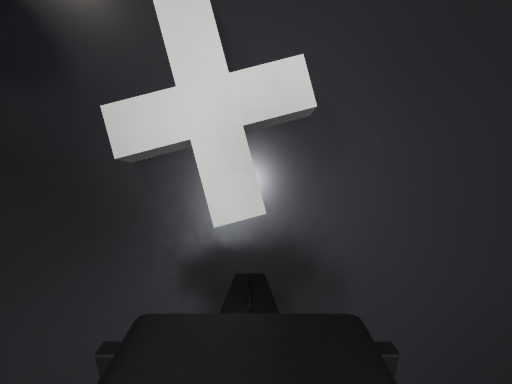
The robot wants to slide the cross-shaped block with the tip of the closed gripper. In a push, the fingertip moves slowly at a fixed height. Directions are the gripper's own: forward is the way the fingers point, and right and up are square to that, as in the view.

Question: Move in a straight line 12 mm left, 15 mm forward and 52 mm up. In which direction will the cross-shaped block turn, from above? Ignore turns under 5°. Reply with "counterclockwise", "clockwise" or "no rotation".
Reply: no rotation

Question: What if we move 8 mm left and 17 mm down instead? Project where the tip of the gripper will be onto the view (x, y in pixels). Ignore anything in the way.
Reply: (235, 307)
